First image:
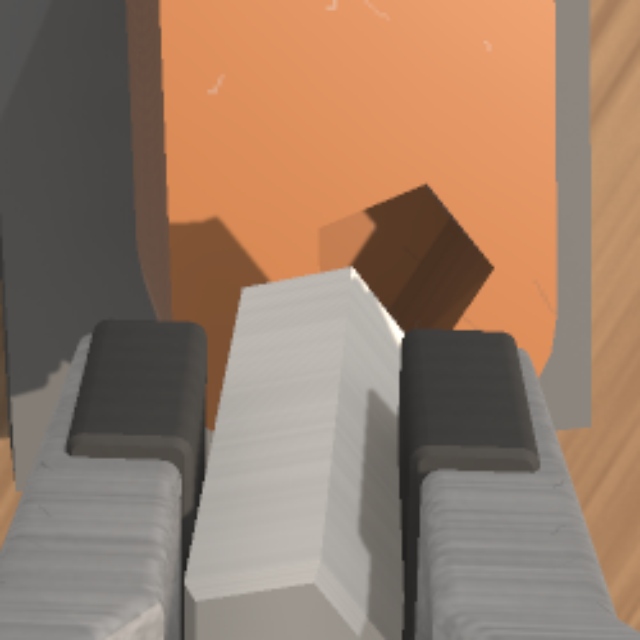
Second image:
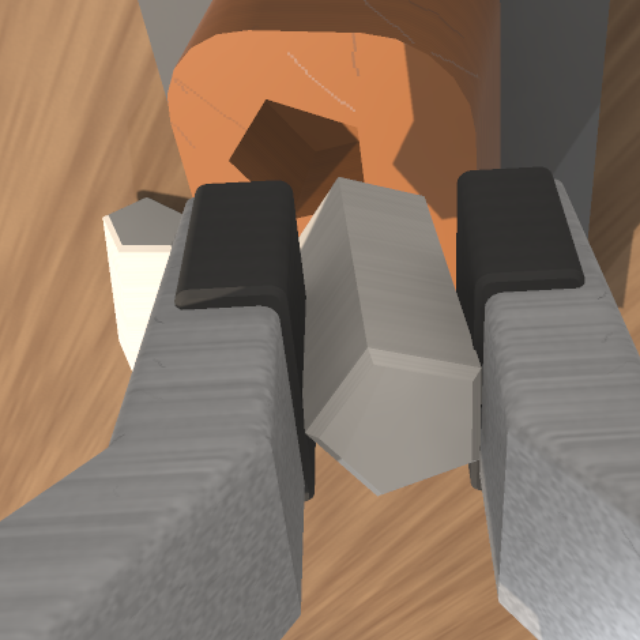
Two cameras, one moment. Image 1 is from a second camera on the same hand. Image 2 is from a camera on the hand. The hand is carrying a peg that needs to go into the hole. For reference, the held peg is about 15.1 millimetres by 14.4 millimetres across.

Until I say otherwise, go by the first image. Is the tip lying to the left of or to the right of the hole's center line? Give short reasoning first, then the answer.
Tip at (320, 335), hole at (398, 277)
Gap along the axis ≈ 11.9 mm
Pushed straight in, it lands at (291, 283)
Its miss has a component of 107.4 px left
Scale that way ≈ 10.92 px/mm
Offset = 107.4 / 10.92 = 9.8 mm
Answer: Left
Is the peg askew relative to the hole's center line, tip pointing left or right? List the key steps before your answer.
Tip at (320, 335)
30 mm back along its center line: (285, 604)
If it were straight, that would be at (417, 509)
The difference has a component of 123.4 px left
At about 14.53 px/mm, that's 123.4 / 14.53 = 8.5 mm
Its tail end leans asin(8.5 / 30) = 16° that way, so its tip points right
Answer: Right
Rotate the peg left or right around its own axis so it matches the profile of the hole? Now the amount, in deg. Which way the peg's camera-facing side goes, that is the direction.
2° left
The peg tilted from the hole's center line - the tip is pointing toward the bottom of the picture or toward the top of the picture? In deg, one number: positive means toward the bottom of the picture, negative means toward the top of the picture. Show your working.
Tip at (320, 335)
30 mm back along its center line: (285, 604)
If it were straight, that would be at (417, 509)
The difference has a component of 100.3 px toward the bottom of the picture
At about 13.88 px/mm, that's 100.3 / 13.88 = 7.2 mm
Its tail end leans asin(7.2 / 30) = 14° that way, so its tip points toward the top of the picture
Answer: -14
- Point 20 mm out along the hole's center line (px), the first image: (463, 367)
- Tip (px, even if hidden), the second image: (365, 237)
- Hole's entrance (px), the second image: (301, 163)
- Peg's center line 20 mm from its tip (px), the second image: (385, 334)
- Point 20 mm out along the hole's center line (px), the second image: (258, 280)
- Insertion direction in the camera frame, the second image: [0.15, -0.77, 0.63]
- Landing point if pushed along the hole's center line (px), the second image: (384, 170)
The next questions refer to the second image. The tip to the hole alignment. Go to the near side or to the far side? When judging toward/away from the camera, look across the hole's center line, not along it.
Far side
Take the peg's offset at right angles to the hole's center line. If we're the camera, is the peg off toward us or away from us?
toward us
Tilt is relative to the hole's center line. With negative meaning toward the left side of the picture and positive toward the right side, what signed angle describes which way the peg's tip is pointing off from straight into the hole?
-11°
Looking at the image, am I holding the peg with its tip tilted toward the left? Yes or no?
Yes
